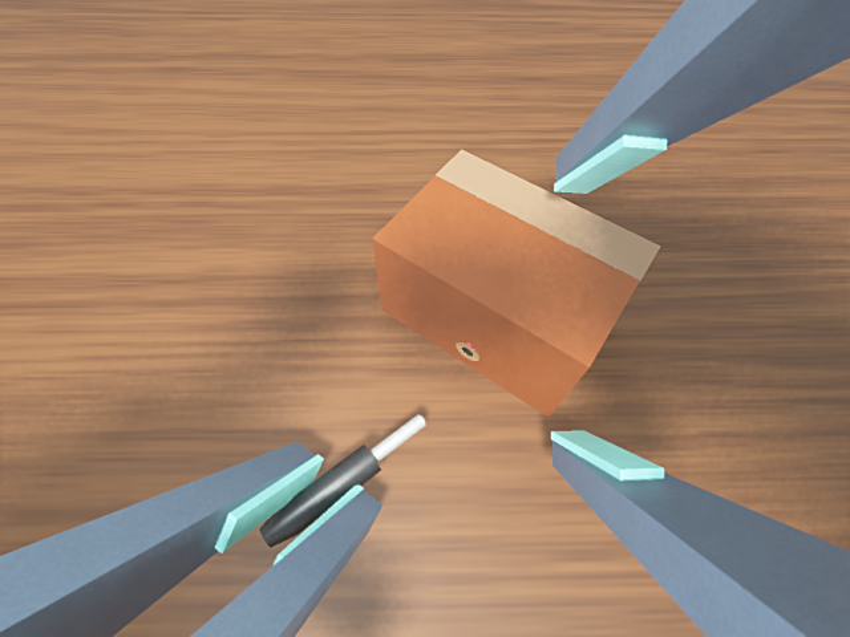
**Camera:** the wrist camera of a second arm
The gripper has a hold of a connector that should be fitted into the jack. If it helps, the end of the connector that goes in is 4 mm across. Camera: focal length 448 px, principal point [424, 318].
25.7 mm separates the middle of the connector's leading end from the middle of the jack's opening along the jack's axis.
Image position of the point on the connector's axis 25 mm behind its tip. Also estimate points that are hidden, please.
[351, 473]
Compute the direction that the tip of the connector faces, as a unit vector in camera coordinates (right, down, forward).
[0.79, -0.53, 0.31]
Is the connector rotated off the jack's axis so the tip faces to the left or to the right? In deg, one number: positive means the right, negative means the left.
16.1
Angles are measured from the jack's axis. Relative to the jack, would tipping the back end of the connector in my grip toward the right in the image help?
Yes
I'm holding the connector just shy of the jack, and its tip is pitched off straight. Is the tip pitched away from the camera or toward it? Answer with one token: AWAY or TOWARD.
TOWARD
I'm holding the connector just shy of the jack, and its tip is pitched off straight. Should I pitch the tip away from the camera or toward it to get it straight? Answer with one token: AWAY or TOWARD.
AWAY
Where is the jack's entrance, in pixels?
[467, 351]
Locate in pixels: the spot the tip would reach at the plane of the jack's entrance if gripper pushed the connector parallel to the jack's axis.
[471, 354]
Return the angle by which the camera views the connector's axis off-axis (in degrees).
79.4
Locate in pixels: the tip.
[423, 418]
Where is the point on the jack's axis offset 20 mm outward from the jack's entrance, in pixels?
[430, 400]
